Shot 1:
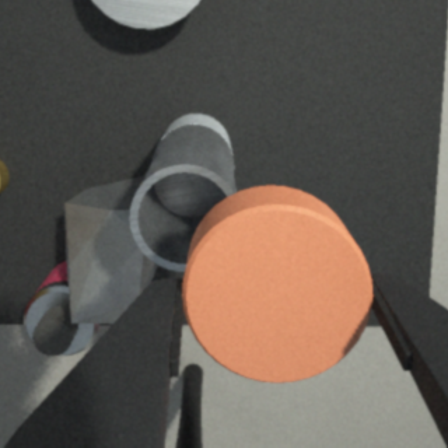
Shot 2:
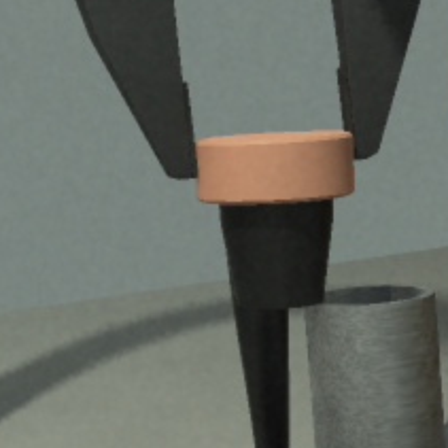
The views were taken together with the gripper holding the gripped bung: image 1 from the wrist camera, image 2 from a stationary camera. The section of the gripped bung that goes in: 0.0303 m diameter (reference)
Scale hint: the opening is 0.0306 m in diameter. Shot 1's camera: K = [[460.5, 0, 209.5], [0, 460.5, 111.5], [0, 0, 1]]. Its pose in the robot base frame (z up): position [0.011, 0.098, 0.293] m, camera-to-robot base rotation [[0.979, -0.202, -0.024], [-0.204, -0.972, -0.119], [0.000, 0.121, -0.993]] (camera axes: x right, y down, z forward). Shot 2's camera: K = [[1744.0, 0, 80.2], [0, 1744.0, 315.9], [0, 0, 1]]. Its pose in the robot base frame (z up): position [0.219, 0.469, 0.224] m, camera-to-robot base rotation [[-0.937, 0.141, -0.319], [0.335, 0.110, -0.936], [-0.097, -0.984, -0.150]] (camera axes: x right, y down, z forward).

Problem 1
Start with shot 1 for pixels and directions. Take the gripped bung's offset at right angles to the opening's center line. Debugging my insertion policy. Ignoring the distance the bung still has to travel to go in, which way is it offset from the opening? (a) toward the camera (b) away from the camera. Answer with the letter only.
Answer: b
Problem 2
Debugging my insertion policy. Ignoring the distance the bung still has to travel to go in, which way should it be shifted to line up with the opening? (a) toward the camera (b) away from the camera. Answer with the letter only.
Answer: a
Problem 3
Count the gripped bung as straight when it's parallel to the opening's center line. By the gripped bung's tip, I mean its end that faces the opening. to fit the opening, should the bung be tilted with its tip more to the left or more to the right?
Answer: left
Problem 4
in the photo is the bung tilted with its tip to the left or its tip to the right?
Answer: right
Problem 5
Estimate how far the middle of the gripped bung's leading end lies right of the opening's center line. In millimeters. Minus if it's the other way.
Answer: 24.3
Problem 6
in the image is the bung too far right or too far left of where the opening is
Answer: too far right
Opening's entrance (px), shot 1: (185,218)
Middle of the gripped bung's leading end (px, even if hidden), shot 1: (262,223)
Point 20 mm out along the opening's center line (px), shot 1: (181,244)
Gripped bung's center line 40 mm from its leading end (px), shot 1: (274,286)
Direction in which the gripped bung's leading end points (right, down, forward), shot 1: [0.04, -0.13, 0.99]
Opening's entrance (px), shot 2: (368,295)
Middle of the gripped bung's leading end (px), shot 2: (280,302)
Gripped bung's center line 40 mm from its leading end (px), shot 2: (273,155)
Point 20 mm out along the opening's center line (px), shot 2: (363,222)
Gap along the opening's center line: 0.6 mm
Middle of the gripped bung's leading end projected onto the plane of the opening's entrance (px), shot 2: (280,305)
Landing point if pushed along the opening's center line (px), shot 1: (261,222)
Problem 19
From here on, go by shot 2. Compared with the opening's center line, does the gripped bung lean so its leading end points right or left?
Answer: Left
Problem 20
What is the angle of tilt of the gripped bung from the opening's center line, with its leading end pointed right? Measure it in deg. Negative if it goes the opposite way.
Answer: -2
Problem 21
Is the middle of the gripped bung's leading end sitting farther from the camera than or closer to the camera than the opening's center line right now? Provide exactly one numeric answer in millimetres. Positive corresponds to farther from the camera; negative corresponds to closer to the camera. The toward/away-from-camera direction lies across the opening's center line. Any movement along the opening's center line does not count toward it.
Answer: -5.1
